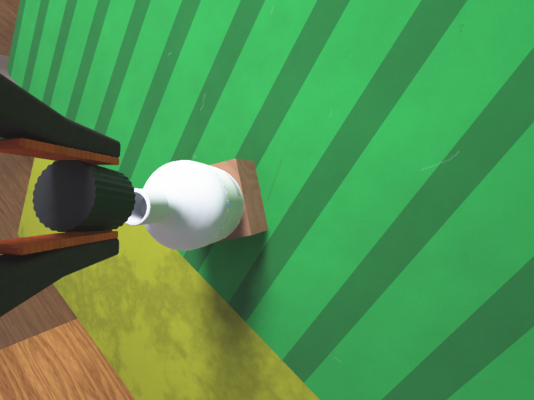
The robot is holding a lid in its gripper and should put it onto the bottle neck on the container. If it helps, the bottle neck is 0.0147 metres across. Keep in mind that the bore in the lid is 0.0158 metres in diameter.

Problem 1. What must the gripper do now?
Swing the lid's tail end 6 degrees down in the image and 2 degrees farther from the camera, pivoting on its leading end. Move the lid 2.5 mm down in the image and 5.1 mm farther from the camera. Then guide it straight on.

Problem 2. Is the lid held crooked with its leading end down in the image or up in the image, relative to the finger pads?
Down

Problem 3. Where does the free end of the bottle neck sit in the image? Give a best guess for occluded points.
[133, 207]

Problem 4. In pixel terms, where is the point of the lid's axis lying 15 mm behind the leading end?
[65, 194]

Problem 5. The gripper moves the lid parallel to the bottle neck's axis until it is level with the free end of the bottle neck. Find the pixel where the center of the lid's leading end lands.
[144, 200]
